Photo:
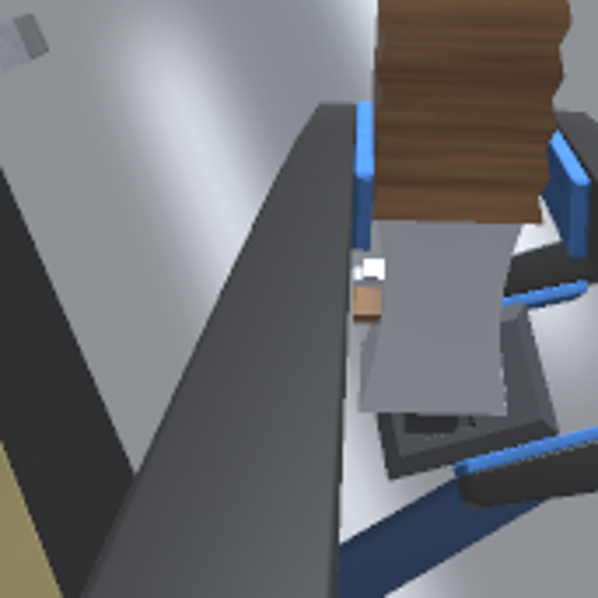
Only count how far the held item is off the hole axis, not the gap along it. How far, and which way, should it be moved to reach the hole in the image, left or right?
2.9 mm right
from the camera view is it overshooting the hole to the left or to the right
to the left
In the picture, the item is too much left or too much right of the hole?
Too much left
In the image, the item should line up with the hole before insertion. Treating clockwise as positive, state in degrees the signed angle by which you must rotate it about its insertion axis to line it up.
-13°
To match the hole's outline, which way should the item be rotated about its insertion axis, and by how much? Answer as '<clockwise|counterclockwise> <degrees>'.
counterclockwise 13
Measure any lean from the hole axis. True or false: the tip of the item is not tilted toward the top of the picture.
True
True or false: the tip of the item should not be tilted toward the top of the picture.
False
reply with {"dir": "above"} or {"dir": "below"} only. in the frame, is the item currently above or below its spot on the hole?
{"dir": "below"}
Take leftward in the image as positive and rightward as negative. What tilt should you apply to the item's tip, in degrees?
-3°
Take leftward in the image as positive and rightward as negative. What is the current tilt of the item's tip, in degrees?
3°
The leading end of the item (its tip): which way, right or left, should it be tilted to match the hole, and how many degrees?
Right, 3°
